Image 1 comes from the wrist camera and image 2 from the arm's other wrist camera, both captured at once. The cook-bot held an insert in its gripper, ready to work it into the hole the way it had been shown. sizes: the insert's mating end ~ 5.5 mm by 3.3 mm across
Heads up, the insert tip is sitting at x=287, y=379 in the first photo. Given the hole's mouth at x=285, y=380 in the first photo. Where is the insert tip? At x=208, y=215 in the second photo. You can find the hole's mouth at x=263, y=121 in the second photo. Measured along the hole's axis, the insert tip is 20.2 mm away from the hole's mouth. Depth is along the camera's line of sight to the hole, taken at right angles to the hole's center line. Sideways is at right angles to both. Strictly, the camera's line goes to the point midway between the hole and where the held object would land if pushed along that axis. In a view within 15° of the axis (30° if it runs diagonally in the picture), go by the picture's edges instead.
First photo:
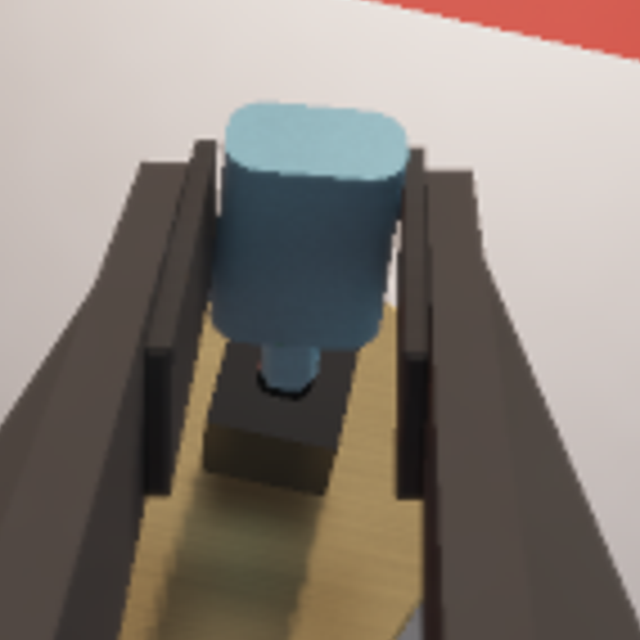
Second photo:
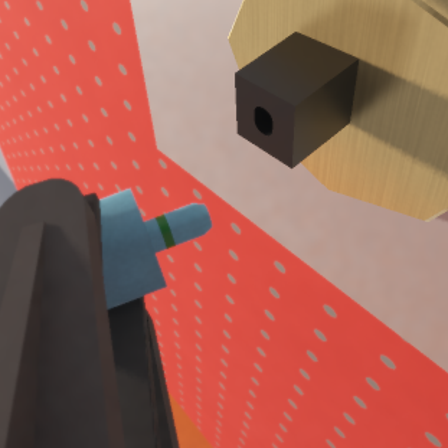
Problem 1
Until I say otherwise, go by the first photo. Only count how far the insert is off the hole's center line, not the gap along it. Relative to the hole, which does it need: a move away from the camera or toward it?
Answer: away
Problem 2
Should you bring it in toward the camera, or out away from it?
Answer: Out away from it
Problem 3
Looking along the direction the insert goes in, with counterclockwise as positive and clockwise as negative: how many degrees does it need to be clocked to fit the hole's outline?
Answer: -8.1°
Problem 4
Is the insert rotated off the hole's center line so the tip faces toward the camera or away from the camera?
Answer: toward
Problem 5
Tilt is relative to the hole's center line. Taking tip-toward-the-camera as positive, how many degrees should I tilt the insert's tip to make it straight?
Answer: -21.7 degrees
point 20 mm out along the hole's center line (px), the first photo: x=299, y=303
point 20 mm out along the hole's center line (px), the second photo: x=173, y=187
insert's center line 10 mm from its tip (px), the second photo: x=144, y=239
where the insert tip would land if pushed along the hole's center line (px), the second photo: x=302, y=142
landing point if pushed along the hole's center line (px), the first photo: x=273, y=452
